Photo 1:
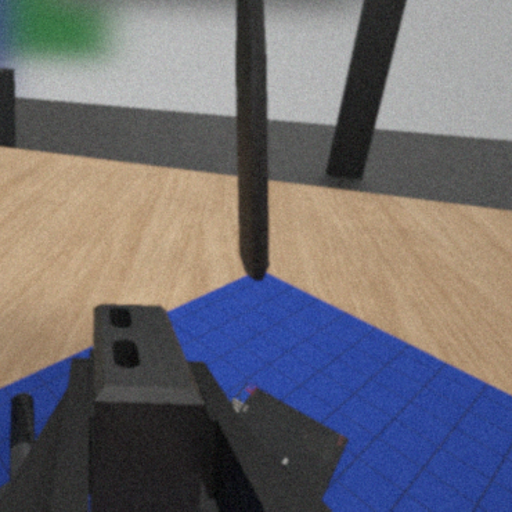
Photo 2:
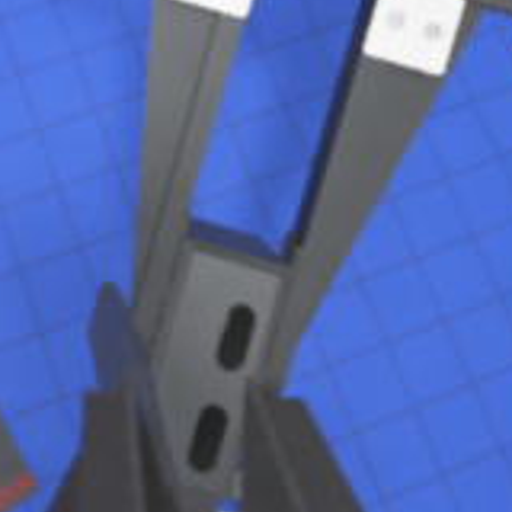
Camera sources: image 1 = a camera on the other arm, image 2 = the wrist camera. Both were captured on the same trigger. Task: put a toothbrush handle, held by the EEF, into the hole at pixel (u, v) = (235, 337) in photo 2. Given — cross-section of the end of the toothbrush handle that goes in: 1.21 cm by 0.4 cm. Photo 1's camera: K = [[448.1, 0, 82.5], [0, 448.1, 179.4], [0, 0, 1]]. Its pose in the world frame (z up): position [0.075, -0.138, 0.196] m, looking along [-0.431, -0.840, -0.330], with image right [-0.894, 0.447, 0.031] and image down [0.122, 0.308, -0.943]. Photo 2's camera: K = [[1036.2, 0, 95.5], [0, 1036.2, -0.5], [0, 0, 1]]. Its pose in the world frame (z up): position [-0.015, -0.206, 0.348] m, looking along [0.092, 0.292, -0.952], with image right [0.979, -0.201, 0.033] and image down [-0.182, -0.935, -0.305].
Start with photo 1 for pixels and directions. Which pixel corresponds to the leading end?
(253, 275)

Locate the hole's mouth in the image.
(125, 352)

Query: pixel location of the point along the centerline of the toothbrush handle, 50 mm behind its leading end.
(250, 64)

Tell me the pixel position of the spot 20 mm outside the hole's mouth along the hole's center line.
(128, 275)

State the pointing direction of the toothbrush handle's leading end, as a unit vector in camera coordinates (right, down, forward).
[0.06, 0.99, 0.12]

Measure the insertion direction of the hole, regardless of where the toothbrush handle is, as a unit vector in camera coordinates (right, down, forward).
[-0.02, 0.99, 0.11]

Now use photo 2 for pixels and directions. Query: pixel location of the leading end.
(101, 308)

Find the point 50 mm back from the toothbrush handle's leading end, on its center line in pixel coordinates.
(125, 384)

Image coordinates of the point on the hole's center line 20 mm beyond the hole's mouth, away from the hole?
(248, 362)

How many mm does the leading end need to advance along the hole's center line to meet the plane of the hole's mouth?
21 mm

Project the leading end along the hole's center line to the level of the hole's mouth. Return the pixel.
(102, 287)

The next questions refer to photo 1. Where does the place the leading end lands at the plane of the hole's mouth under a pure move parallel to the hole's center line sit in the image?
(248, 360)

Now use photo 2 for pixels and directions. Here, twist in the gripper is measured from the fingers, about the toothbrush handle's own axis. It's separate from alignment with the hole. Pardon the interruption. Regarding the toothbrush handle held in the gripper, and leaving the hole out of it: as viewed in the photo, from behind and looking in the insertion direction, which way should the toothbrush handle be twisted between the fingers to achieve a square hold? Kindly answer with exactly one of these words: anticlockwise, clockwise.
anticlockwise

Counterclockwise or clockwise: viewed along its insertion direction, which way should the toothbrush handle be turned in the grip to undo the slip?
It should be turned counterclockwise in the grip.

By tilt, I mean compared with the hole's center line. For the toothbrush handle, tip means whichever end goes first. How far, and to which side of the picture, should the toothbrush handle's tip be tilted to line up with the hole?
5° to the right

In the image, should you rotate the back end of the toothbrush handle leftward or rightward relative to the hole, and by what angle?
Leftward, 5°

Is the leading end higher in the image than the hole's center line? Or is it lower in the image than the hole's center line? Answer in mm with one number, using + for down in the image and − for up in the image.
-10

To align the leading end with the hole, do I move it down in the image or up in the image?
Down

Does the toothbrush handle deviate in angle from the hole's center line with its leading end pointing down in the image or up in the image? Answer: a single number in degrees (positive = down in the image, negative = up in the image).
-1
